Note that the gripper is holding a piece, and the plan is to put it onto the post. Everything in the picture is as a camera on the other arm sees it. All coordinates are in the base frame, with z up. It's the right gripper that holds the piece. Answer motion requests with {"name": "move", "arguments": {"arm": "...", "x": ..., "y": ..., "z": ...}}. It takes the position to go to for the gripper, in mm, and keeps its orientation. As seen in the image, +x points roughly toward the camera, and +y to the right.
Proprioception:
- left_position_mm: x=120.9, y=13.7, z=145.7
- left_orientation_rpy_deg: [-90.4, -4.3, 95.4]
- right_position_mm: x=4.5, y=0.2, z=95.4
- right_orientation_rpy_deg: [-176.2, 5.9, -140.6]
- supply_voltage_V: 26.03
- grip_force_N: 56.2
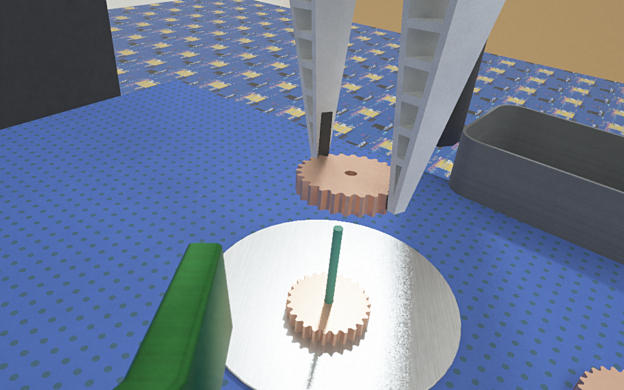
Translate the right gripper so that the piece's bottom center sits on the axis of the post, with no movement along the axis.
{"name": "move", "arguments": {"arm": "right", "x": -8.4, "y": -1.9, "z": 95.4}}
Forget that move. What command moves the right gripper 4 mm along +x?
{"name": "move", "arguments": {"arm": "right", "x": 8.5, "y": 0.2, "z": 95.4}}
